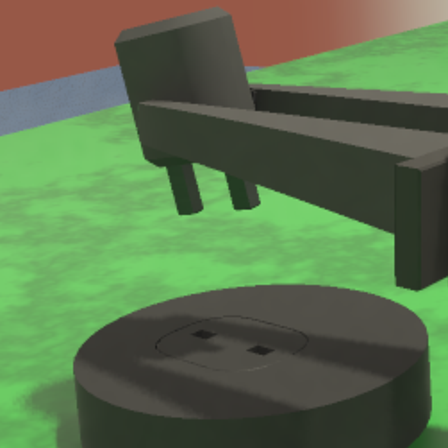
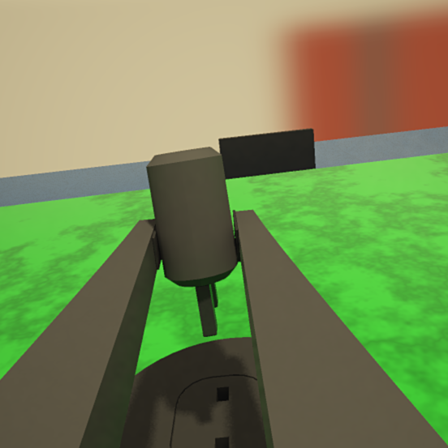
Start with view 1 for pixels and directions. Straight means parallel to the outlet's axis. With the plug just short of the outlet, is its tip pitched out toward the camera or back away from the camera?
Out toward the camera
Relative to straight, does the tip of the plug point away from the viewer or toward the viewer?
toward
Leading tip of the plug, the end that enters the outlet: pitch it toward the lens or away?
Away
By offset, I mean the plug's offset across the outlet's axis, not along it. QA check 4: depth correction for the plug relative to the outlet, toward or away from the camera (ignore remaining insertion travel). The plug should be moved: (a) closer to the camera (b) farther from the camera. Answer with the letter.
a
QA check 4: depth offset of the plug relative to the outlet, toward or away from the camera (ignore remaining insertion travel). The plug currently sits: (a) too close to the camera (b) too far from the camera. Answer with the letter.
b
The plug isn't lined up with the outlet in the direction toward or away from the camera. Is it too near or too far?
Too far
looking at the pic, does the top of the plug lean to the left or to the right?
left
